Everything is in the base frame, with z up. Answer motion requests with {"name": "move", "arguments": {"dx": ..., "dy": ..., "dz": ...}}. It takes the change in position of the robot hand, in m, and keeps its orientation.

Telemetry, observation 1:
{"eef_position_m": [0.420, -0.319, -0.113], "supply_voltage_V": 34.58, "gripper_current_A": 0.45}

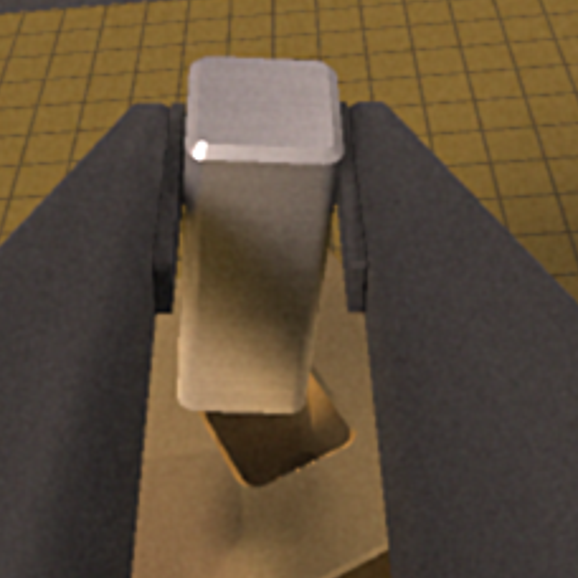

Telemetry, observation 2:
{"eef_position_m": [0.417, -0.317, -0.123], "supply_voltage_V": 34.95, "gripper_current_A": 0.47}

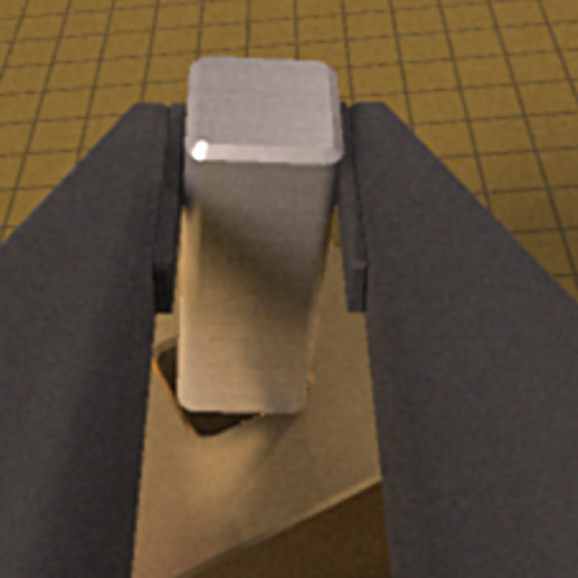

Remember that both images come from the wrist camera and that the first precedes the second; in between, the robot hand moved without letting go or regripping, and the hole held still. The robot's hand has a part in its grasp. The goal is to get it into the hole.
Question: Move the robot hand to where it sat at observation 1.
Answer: {"name": "move", "arguments": {"dx": 0.003, "dy": -0.002, "dz": 0.010}}
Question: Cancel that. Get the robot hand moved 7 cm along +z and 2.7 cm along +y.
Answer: {"name": "move", "arguments": {"dx": 0.000, "dy": 0.027, "dz": 0.070}}
